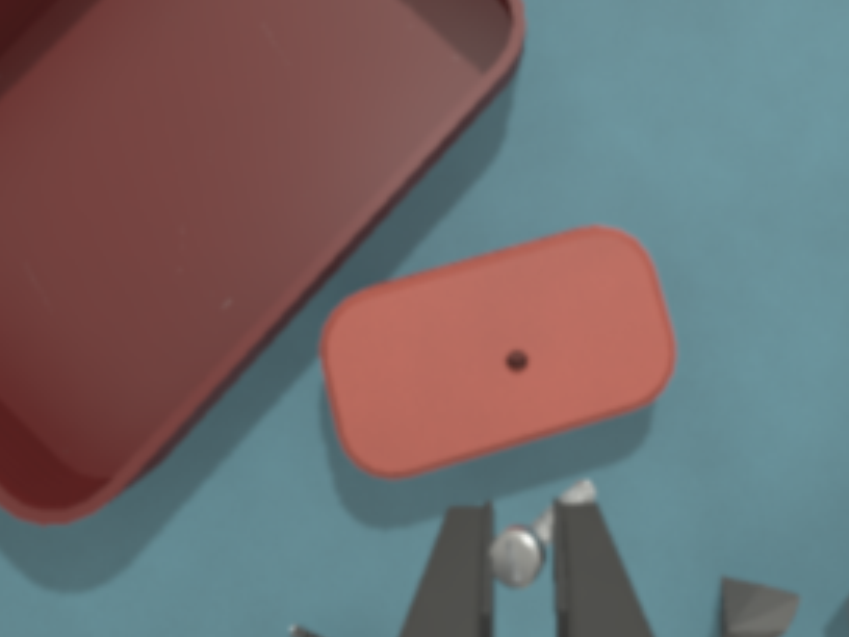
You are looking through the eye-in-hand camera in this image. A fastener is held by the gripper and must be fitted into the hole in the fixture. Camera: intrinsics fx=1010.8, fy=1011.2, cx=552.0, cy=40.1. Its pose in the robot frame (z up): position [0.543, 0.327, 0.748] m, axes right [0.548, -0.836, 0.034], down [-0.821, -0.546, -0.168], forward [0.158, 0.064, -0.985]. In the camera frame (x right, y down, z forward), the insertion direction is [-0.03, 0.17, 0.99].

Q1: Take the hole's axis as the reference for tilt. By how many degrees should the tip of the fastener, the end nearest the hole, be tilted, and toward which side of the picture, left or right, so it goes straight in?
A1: 20.2° to the left
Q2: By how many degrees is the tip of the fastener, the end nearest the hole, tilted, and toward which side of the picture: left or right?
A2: 20.2° to the right
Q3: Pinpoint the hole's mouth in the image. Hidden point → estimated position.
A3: (516, 361)
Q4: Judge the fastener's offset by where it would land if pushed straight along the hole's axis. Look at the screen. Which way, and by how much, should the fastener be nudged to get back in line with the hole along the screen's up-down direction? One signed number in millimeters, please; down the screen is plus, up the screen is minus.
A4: -6.0 mm
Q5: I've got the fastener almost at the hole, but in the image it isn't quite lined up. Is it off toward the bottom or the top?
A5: bottom
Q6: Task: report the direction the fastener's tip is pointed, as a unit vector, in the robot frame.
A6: [0.20, -0.28, -0.94]
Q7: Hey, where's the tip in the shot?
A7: (584, 491)
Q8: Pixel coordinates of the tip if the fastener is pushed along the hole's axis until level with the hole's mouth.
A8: (561, 393)
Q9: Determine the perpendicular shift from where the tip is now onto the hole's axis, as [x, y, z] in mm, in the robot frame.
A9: [0.2, 10.6, 0.0]
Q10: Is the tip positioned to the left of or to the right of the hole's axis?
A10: Right
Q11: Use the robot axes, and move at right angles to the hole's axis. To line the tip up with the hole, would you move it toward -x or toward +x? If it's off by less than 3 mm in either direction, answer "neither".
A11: neither
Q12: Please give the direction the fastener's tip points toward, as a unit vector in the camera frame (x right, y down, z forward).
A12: [0.31, 0.15, 0.94]
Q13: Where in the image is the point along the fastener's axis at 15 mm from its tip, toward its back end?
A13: (547, 527)
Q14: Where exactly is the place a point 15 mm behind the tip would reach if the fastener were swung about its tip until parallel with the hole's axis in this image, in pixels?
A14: (593, 527)
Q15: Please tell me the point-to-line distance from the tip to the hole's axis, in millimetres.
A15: 10.6
